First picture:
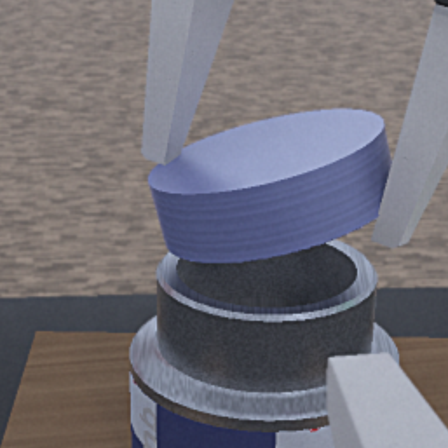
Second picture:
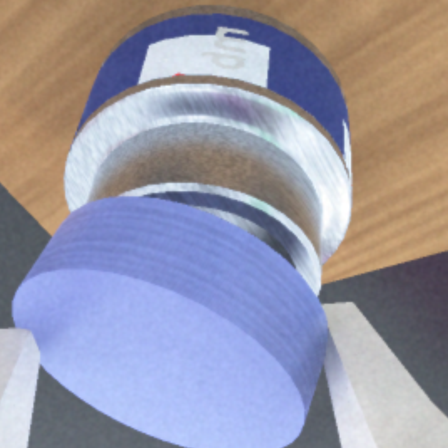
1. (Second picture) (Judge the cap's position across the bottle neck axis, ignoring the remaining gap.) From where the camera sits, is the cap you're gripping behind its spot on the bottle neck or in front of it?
In front

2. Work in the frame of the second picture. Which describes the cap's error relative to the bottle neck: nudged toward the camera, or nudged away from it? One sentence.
It's nudged toward the camera.

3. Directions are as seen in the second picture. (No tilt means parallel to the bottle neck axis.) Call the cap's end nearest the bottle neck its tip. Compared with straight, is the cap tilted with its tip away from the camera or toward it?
It's tilted with its tip toward the camera.

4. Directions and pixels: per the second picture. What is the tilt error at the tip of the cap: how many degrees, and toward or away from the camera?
6° toward the camera

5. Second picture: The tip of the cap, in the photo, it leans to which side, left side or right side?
right

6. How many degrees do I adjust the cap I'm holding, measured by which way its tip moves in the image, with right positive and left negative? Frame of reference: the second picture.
-14°

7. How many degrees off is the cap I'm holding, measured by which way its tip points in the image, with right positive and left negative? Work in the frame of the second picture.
14°

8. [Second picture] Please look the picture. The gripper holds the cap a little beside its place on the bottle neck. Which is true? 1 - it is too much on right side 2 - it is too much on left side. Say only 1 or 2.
2

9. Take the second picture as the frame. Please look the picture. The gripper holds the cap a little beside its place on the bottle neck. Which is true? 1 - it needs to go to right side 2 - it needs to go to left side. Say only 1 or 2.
1
